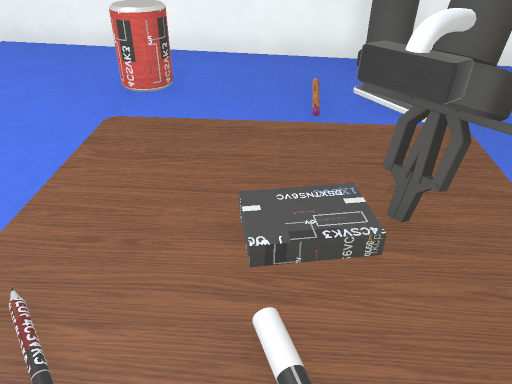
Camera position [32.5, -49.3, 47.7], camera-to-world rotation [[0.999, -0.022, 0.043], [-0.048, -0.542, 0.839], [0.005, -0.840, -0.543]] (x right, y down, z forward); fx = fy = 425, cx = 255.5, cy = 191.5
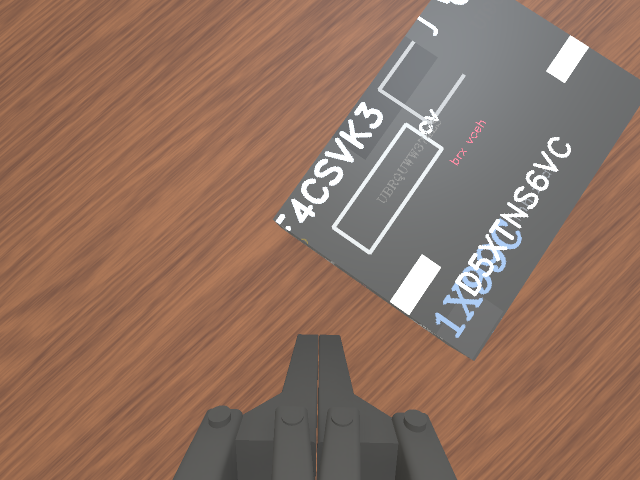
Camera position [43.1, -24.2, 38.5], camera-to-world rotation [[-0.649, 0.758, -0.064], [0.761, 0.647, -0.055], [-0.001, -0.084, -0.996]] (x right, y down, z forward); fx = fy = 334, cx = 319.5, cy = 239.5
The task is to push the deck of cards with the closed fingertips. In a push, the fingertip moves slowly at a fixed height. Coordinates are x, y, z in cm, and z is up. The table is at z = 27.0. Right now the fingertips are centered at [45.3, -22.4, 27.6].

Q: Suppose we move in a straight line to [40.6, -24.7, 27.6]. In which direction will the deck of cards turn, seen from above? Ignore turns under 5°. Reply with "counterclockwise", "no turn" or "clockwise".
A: clockwise

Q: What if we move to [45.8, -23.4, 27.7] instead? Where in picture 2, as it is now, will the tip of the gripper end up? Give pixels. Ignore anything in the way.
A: [281, 348]

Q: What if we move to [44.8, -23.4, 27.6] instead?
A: [305, 322]
